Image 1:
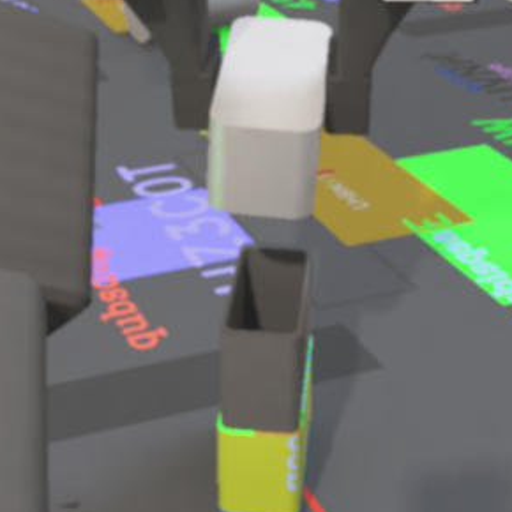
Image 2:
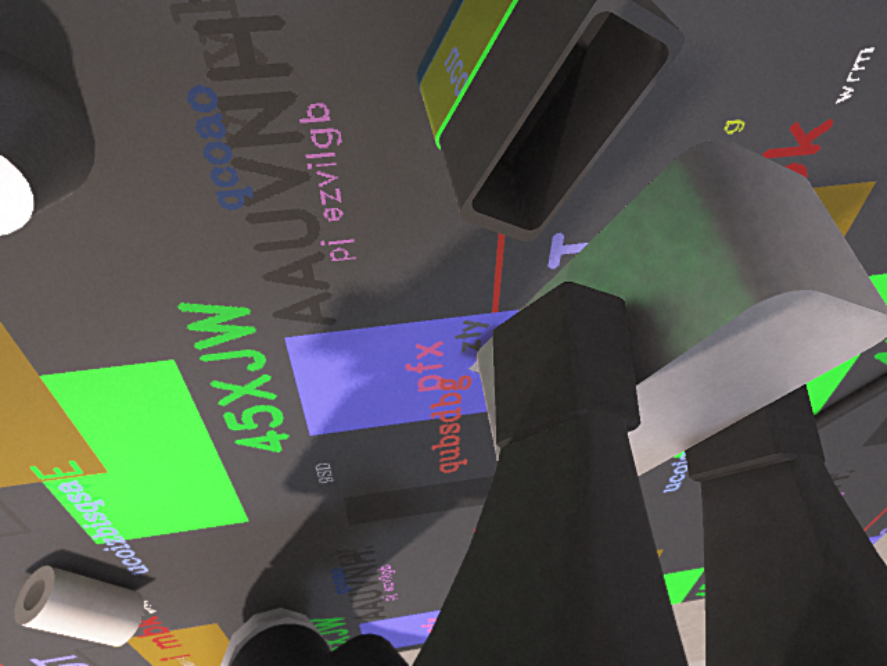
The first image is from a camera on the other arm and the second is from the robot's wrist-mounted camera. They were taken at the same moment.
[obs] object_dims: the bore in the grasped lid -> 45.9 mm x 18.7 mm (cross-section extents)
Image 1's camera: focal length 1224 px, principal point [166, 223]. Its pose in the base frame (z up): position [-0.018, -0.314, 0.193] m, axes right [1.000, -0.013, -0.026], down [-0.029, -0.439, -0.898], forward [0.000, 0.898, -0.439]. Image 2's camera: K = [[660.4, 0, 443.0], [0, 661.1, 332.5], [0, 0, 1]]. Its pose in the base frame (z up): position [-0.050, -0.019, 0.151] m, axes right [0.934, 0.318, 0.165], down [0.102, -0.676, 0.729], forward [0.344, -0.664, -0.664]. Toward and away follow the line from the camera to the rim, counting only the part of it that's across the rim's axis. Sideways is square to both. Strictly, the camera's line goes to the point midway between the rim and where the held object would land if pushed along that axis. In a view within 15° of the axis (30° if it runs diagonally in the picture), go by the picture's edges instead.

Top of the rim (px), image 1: [268, 287]
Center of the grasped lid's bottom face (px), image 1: [268, 153]
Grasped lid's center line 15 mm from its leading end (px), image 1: [272, 93]
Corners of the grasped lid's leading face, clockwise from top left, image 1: [231, 95], [324, 103], [311, 222], [204, 211]
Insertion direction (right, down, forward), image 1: [0.03, 0.90, 0.44]
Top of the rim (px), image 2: [563, 134]
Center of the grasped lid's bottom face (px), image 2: [621, 283]
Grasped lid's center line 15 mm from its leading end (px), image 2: [656, 377]
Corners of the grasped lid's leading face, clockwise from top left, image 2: [464, 361], [704, 127], [823, 184], [571, 379]
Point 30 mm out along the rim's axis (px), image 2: [624, 247]
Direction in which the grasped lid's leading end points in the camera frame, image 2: [-0.15, -0.83, 0.54]
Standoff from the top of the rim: 34.8 mm
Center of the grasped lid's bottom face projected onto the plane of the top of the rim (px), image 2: [553, 147]
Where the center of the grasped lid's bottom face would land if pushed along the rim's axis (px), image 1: [266, 293]

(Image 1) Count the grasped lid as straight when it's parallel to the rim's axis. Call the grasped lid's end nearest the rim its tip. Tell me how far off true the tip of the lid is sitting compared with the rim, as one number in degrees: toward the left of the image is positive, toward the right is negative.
2.8°

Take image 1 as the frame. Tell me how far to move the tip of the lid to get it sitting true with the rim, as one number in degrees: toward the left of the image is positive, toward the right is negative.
-2.8°

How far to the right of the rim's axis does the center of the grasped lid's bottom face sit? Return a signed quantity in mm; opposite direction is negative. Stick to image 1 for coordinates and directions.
-0.5

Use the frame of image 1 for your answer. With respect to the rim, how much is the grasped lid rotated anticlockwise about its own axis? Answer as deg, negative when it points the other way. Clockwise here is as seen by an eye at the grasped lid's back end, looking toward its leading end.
0.5

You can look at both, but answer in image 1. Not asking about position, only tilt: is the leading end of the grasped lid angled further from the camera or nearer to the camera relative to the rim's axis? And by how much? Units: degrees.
8.8° further

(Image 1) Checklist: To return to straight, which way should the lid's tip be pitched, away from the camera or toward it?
The tip should be pitched 8.8° toward the camera.

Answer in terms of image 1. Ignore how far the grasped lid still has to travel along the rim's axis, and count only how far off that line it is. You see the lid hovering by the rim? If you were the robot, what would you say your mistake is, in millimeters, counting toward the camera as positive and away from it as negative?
+2.8 mm

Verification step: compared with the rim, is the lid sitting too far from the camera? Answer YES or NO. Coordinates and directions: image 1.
NO

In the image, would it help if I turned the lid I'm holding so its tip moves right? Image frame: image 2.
No

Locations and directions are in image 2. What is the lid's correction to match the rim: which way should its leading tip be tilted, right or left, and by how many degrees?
Left, 5.5 degrees
